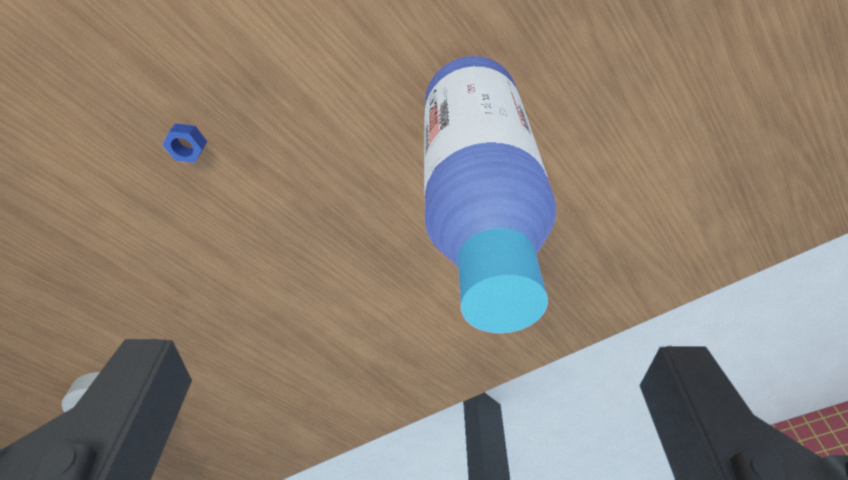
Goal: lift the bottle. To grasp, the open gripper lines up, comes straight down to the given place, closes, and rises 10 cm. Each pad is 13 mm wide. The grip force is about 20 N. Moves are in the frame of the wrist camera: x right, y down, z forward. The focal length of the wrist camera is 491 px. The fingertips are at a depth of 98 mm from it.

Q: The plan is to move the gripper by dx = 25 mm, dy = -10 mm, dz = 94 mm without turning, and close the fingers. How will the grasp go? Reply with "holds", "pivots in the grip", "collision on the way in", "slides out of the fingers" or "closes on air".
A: slides out of the fingers

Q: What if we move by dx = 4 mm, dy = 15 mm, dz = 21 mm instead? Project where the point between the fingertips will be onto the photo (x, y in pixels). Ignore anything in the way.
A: (436, 403)

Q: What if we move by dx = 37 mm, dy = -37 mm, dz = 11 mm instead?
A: (581, 186)

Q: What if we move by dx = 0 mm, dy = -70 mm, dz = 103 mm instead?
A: (420, 129)

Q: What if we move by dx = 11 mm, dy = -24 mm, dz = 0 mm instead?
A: (473, 241)

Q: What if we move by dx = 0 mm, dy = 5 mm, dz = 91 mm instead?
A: (420, 317)

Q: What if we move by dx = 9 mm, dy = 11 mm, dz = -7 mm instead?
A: (466, 432)

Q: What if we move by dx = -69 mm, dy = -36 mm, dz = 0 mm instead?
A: (72, 183)

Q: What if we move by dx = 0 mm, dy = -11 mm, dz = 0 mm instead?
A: (417, 310)
